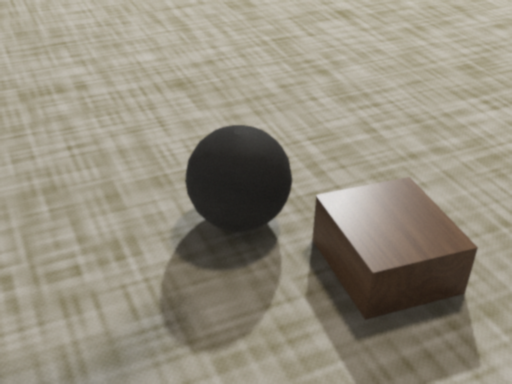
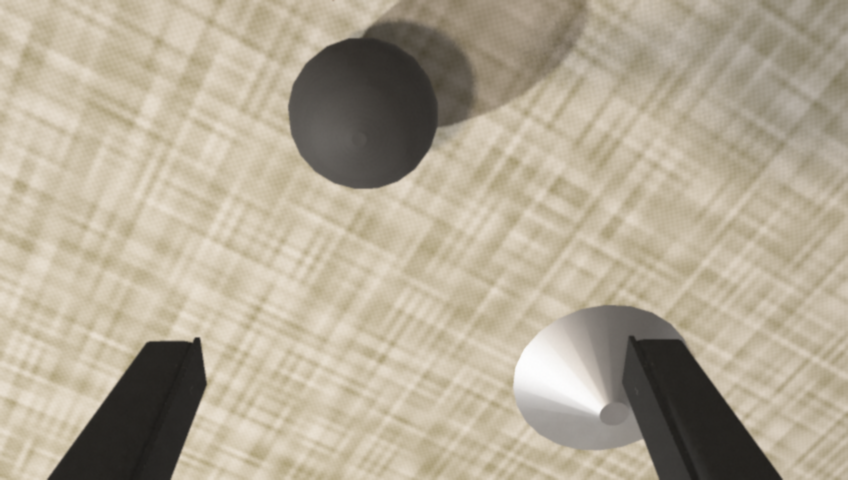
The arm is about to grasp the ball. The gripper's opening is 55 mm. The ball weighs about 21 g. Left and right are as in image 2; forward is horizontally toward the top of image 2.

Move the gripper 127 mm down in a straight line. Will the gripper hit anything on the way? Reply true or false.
true
